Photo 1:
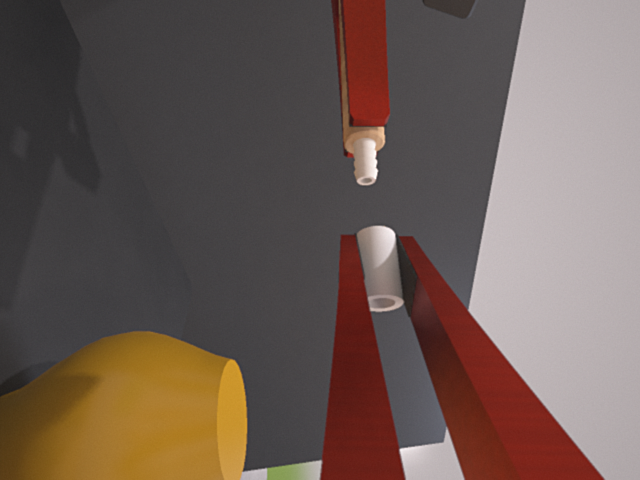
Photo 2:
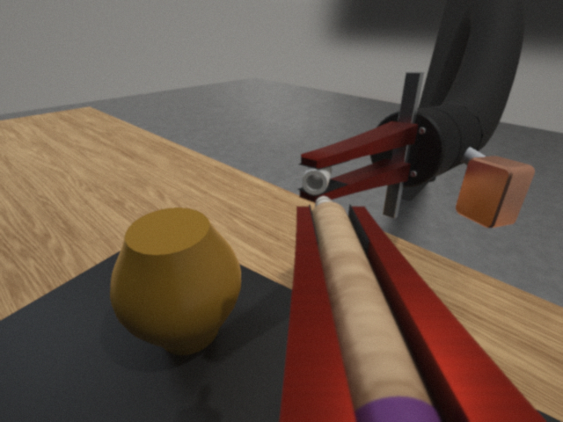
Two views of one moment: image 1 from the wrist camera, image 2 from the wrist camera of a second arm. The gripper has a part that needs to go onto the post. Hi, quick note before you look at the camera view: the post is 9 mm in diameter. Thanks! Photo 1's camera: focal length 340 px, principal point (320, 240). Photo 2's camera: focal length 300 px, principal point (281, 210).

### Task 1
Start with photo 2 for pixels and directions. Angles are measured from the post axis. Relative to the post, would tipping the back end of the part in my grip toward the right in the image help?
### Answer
No
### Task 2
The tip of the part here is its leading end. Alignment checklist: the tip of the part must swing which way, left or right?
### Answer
right
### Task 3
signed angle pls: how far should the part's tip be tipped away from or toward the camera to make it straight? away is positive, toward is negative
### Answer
+6°
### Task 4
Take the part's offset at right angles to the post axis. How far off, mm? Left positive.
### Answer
1.3 mm
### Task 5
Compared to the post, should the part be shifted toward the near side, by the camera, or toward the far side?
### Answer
Toward the far side, 3.0 mm.
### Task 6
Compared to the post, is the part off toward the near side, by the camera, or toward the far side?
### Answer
Toward the near side, 3.0 mm.
